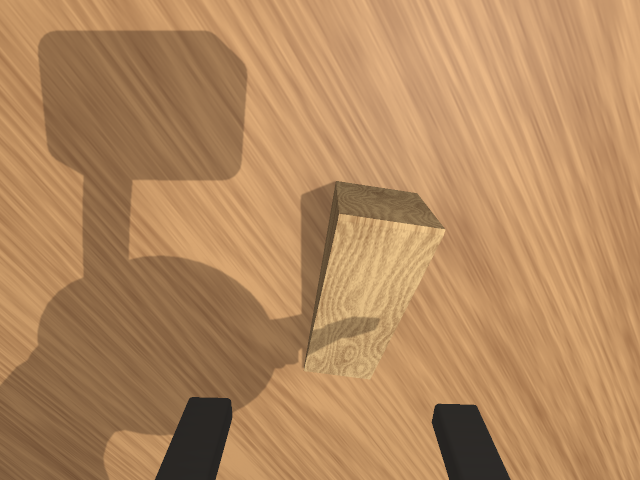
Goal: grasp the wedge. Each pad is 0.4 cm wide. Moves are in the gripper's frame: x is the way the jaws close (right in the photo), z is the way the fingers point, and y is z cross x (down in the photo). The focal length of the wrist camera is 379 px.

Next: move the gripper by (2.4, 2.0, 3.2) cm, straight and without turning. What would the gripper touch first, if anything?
Nothing
